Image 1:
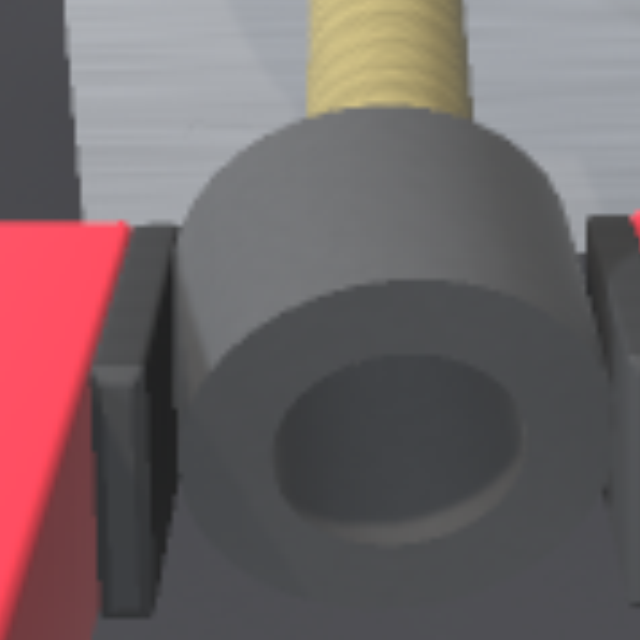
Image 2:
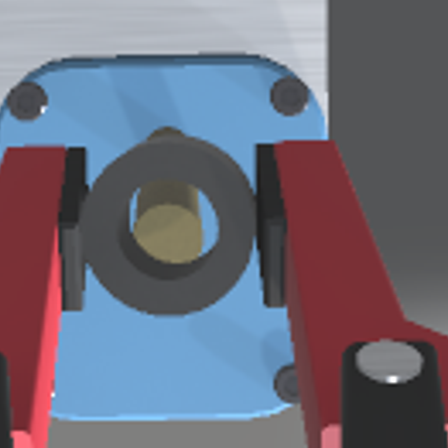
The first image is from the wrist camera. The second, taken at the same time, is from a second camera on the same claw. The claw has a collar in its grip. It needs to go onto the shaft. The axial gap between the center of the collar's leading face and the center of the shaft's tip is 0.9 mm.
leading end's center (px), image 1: (372, 263)
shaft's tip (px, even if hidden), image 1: (392, 197)
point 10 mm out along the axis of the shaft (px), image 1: (396, 355)
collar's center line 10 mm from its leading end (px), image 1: (397, 439)
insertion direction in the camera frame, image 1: [0.00, -0.44, 0.90]
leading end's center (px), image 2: (176, 215)
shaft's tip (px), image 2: (168, 239)
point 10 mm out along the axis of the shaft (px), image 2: (168, 259)
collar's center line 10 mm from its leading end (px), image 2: (167, 228)
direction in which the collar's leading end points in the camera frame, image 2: [0.10, -0.04, 0.99]
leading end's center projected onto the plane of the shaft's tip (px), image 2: (176, 214)
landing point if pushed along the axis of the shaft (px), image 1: (372, 249)
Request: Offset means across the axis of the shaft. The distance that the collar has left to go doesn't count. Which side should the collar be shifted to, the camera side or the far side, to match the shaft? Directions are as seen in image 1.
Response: The camera side, 3 mm.
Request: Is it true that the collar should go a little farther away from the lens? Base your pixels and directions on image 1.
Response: No
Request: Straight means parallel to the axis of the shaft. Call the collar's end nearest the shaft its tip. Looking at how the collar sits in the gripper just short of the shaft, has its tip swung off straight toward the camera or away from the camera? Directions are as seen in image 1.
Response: Its tip has swung 3° toward the camera.
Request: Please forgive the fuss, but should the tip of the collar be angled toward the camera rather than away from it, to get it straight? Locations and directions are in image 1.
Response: No
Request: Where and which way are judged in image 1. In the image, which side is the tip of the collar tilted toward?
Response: Left
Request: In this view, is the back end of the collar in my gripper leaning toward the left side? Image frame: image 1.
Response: No
